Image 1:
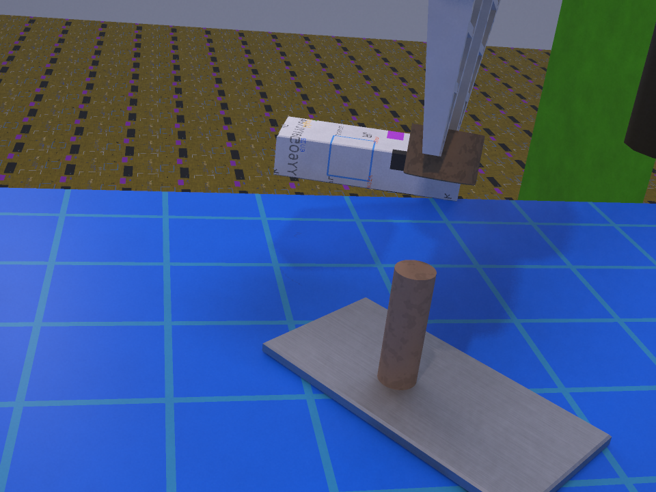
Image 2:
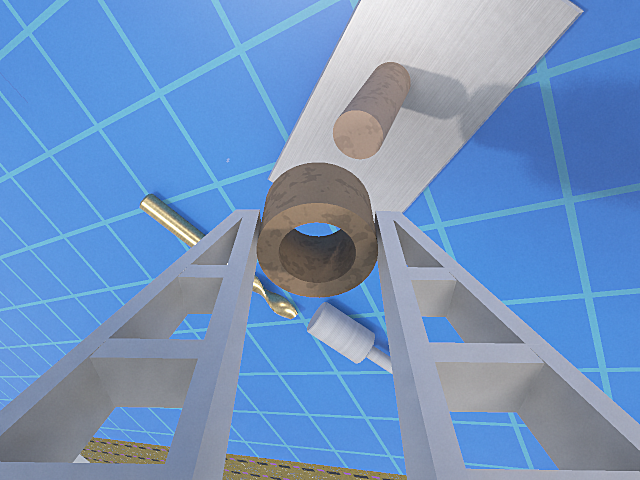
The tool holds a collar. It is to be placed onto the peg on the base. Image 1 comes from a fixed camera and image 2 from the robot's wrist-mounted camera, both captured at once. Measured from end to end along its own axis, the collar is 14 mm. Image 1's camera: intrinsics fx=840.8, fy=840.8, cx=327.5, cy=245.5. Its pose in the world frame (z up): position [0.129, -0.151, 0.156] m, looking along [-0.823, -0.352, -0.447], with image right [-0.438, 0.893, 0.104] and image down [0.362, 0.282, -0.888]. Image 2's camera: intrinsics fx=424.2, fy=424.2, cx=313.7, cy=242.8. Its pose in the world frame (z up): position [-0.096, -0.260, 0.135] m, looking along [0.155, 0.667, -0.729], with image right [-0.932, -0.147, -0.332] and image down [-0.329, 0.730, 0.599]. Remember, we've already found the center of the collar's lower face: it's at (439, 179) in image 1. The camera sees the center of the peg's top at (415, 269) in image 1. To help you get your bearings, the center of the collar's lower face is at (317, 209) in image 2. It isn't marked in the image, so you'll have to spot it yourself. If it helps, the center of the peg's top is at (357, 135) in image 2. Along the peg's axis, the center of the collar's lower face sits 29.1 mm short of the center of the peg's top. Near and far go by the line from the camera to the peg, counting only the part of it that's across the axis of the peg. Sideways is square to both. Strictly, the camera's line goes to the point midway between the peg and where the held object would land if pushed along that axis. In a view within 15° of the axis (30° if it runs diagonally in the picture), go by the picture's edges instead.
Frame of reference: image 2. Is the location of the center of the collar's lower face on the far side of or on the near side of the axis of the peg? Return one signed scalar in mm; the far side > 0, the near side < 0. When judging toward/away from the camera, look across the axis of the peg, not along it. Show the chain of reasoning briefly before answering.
Image 2: leading end at (317, 209), peg at (357, 135)
Image 1: leading end at (439, 179), peg at (415, 269)
Let g be the gap along the axis, d the offset away from image 2's camera, and s the offset to the right in image 2
s ≈ 1.0 mm
In image 2 it looks 15.4 mm out along the axis: 0.47 g + 0.88 d - 0.01 s = 15.4
In image 1 it looks 25.8 mm out along the axis: 0.89 g - 0.25 d + 0.39 s = 25.8
Solving: g = 29.1 mm, d = 2.0 mm
Answer: +2.0
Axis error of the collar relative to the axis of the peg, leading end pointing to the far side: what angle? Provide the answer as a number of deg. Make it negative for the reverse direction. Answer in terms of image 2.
+10
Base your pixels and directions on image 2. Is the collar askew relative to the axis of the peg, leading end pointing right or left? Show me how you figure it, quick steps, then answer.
Leading end at (317, 209)
10 mm back along its center line: (317, 241)
If it were straight, that would be at (298, 240)
The difference has a component of 16.0 px right
At about 5.77 px/mm, that's 16.0 / 5.77 = 2.8 mm
Its rear end leans asin(2.8 / 10) = 16° that way, so its leading end points left
Answer: left
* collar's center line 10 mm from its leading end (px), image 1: (445, 143)
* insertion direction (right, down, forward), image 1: [-0.10, 0.89, 0.45]
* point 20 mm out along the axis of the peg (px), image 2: (332, 176)
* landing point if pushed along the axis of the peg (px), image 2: (357, 144)
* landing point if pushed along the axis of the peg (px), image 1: (422, 271)
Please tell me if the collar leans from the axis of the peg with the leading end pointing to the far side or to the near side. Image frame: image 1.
near side
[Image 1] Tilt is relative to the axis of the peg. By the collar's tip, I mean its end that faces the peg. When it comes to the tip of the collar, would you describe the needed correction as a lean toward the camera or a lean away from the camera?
Away
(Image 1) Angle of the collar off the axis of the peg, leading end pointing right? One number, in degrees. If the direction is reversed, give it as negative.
-1
